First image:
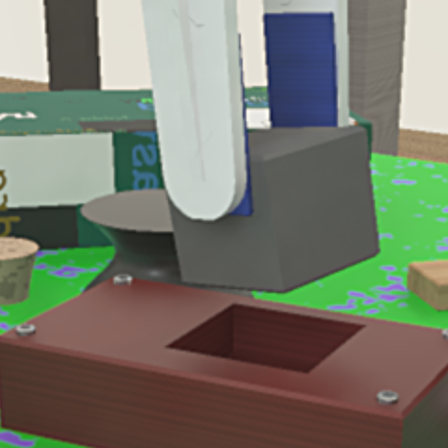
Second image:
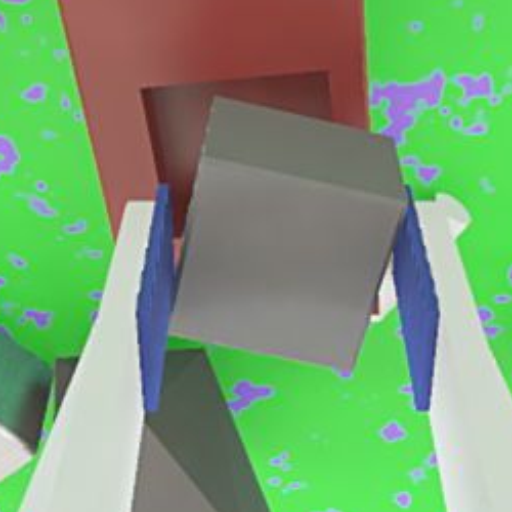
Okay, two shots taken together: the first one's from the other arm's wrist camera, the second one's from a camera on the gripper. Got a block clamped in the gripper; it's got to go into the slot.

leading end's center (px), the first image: (282, 270)
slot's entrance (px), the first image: (267, 336)
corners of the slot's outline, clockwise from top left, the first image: (163, 347), (233, 303), (366, 325), (307, 373)
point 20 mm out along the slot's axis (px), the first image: (269, 251)
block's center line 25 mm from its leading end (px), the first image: (265, 161)
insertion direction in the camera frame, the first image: [-0.02, 0.88, 0.47]
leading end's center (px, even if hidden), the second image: (283, 196)
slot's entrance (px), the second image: (245, 159)
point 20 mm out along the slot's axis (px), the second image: (244, 219)
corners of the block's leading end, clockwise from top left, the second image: (218, 99), (387, 138), (342, 284), (184, 250)
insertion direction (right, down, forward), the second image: [-0.01, -0.60, 0.80]
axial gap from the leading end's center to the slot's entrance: 13.6 mm
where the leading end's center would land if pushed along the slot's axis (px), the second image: (281, 156)
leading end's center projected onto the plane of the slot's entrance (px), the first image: (281, 326)

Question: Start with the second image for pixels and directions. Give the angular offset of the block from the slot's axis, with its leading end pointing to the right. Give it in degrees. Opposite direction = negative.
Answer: 2

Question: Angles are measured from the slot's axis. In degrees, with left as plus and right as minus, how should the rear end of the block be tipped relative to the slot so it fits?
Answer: -2°

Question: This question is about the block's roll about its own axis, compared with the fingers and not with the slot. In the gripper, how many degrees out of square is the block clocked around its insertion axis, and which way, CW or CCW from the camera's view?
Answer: 13° CW

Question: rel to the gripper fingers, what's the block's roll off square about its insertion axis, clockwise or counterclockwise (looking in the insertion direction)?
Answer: clockwise

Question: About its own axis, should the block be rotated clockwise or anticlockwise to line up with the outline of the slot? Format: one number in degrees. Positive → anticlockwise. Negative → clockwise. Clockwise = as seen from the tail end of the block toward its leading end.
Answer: 19

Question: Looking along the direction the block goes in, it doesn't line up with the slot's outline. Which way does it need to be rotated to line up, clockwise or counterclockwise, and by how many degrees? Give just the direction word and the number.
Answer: counterclockwise 19

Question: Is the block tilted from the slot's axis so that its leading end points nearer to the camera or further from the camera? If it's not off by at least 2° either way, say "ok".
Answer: further

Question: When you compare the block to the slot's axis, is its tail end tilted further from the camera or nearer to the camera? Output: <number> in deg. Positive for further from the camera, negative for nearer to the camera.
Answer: -10

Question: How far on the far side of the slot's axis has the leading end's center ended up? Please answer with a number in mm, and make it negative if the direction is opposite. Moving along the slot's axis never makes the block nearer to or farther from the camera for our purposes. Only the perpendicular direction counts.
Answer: -0.6

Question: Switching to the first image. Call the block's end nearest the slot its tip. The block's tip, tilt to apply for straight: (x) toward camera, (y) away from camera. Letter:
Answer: y

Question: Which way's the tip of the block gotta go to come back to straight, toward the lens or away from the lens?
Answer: Away
